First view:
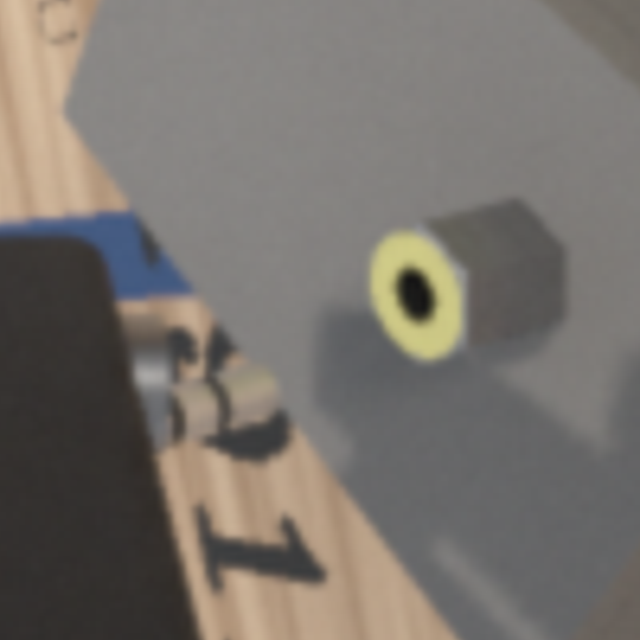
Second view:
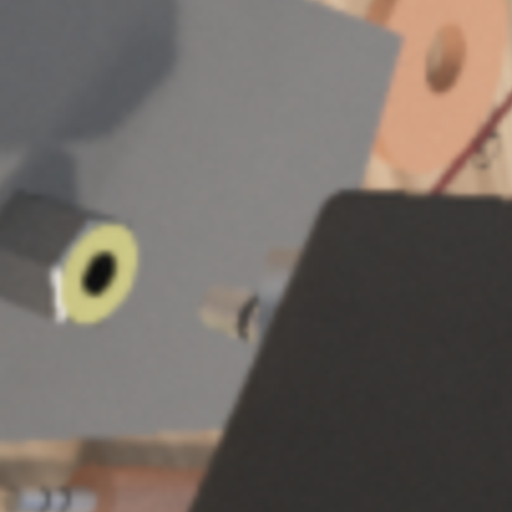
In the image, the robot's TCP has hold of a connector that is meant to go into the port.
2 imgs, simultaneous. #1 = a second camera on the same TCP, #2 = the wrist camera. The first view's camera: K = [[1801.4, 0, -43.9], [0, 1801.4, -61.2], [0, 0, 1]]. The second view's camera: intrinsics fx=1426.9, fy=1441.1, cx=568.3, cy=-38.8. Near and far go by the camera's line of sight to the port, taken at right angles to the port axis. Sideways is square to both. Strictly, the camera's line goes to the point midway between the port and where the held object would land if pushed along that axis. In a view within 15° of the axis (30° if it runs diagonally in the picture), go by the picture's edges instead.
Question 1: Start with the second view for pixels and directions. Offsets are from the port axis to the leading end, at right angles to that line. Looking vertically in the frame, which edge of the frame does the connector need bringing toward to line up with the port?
The bottom edge

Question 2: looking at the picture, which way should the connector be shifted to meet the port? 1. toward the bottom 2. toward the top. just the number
1

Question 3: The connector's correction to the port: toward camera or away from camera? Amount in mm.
Away from camera, 2.8 mm.
